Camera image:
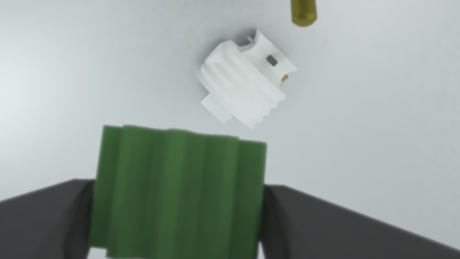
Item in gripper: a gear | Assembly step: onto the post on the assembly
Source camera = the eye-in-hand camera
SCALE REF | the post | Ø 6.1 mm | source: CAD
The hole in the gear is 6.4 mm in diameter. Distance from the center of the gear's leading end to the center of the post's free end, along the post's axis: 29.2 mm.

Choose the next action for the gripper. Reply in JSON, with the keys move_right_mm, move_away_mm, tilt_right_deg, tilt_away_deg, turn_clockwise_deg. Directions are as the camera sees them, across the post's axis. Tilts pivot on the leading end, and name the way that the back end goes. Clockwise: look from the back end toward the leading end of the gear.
{"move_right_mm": 27.9, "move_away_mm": 5.3, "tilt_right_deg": 6, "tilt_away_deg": -8, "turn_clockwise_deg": 0}
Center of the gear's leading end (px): [185, 136]
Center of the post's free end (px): [304, 23]
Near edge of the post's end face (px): [305, 19]
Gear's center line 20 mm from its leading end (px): [175, 229]
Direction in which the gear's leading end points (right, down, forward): [0.11, -0.98, 0.16]
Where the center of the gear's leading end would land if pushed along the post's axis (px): [188, 18]
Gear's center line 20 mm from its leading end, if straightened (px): [183, 231]
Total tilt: 10°
